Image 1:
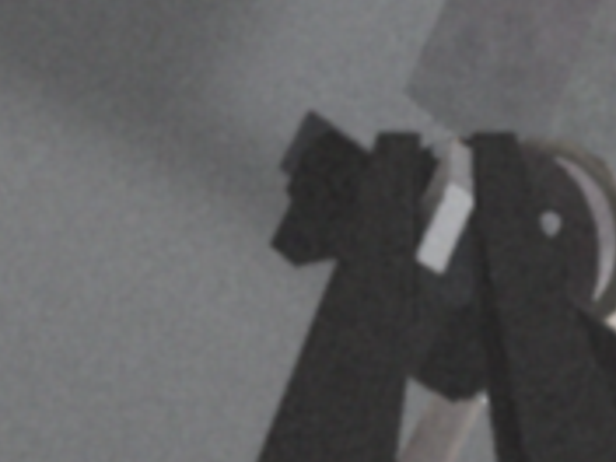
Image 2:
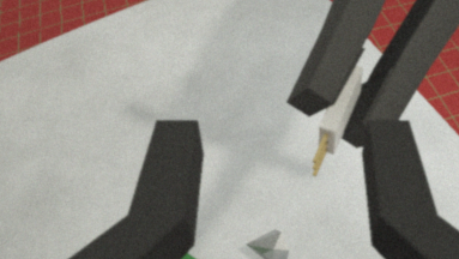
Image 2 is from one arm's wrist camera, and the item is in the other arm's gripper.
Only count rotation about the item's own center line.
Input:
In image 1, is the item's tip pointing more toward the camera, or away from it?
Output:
Away
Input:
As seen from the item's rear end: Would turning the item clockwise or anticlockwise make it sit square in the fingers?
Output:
Anticlockwise
